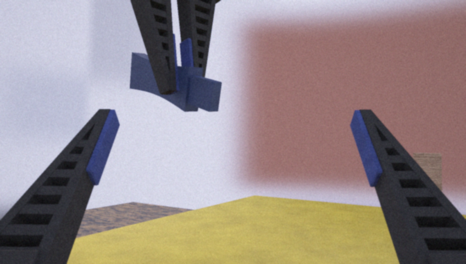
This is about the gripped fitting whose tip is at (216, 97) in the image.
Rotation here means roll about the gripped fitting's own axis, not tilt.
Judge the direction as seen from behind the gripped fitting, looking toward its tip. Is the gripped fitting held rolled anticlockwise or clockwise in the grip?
Clockwise

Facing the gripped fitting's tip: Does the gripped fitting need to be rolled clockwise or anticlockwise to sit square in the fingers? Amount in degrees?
Clockwise, 6°
